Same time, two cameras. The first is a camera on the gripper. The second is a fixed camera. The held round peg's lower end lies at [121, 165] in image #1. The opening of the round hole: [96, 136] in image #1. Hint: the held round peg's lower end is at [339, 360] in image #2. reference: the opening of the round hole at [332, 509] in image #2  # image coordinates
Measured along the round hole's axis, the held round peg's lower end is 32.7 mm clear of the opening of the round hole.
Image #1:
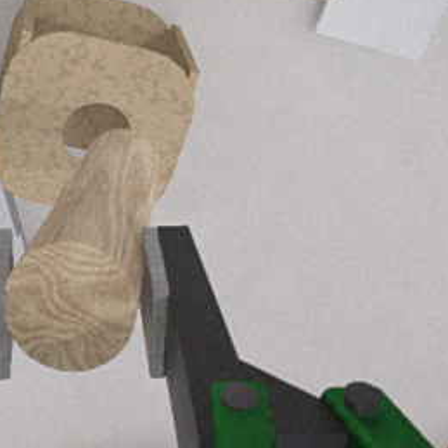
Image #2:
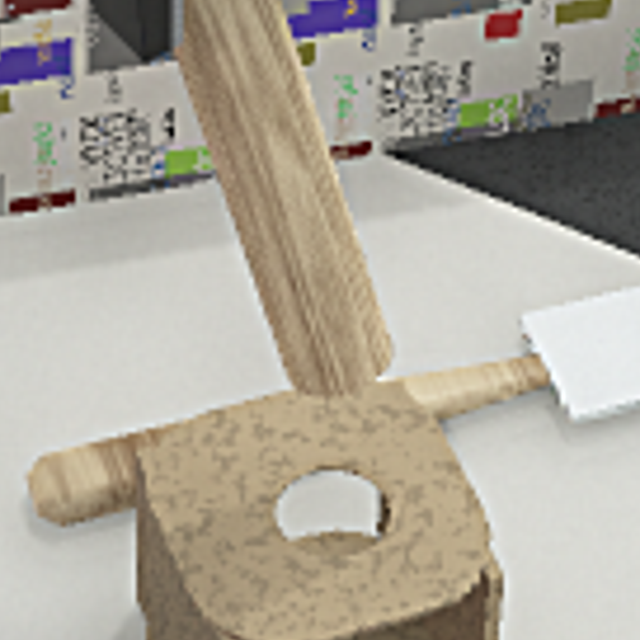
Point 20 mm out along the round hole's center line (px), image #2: [336, 440]
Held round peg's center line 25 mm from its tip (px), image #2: [305, 258]
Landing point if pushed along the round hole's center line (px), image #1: [113, 116]
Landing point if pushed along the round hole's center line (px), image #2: [333, 474]
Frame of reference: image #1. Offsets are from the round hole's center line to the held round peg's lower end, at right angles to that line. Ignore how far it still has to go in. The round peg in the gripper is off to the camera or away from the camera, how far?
To the camera, 5.8 mm.
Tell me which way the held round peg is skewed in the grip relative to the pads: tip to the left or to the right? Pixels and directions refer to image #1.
Right
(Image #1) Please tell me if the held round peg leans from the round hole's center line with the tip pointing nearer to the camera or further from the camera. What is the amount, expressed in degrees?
Further, 17.0 degrees
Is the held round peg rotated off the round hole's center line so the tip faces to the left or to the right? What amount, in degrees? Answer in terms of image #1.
Right, 6.4 degrees
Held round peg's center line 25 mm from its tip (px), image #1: [114, 186]
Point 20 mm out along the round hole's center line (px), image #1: [100, 165]
